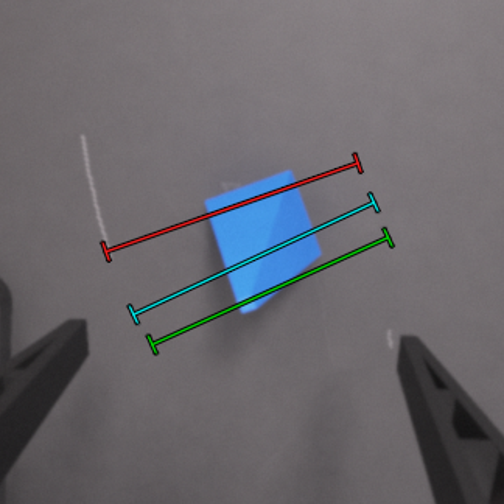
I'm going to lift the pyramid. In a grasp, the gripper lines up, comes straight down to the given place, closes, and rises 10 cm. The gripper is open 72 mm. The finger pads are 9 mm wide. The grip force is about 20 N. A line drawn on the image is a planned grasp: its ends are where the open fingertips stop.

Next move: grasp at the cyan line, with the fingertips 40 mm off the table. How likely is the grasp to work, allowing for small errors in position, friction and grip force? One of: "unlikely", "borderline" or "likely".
likely
